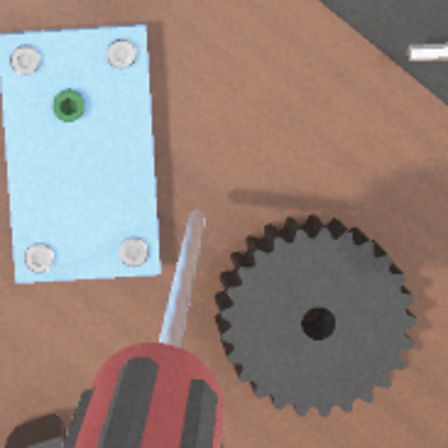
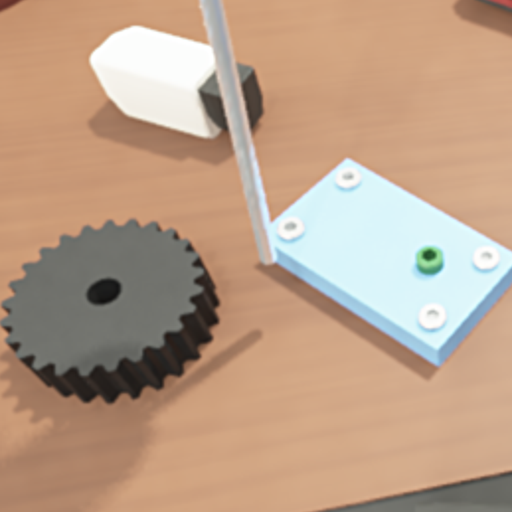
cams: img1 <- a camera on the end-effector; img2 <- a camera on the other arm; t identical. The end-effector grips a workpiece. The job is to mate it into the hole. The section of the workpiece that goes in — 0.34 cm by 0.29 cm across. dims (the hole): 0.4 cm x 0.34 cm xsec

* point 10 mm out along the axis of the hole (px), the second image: (426, 227)
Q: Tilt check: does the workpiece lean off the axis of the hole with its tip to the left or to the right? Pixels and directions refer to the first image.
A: right
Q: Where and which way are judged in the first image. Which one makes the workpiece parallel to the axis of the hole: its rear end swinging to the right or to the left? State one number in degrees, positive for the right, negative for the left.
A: 9
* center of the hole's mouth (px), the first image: (68, 106)
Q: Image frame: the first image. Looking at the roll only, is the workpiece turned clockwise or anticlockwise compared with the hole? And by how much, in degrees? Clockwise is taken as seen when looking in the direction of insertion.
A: Hard to tell from this view: probably between 25° clockwise and 10° anticlockwise. I'd look again from closer, or from another side.
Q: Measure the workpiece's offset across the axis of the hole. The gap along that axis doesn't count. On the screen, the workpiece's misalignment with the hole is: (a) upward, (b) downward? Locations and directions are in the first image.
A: (b) downward
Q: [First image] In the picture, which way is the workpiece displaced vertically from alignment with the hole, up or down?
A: Down
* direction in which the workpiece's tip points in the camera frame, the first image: [0.18, -0.19, 0.97]
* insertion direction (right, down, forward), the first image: [0.02, -0.11, 0.99]
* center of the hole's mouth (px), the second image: (429, 255)
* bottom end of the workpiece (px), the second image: (269, 260)
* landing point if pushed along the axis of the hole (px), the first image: (194, 209)
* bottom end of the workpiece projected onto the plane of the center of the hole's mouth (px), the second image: (275, 277)
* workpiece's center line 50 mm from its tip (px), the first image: (177, 306)
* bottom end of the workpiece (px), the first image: (197, 216)
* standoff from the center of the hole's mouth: 6 mm
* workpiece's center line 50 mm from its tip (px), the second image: (220, 41)
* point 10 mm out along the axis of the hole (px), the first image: (68, 113)
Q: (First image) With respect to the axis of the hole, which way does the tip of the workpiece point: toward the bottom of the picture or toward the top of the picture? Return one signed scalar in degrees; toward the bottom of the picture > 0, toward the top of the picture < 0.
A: -4
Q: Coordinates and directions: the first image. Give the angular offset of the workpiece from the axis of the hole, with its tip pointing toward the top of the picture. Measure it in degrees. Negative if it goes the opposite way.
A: 4
